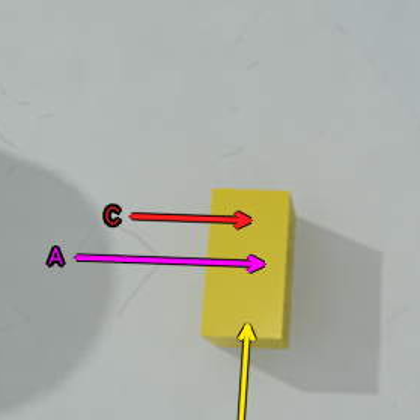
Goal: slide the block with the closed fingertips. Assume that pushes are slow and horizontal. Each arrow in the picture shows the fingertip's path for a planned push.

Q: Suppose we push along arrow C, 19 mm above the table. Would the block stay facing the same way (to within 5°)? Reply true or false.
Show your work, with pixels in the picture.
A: The push goes from [132, 216] to [249, 220].
In the picture, it goes mostly right.
The center of mass is at [251, 271]. Projected to the push's height, it's at [248, 265].
The push's line passes above the center of mass.
Pushing right, above the center of mass, turns it clockwise.
Answer: false
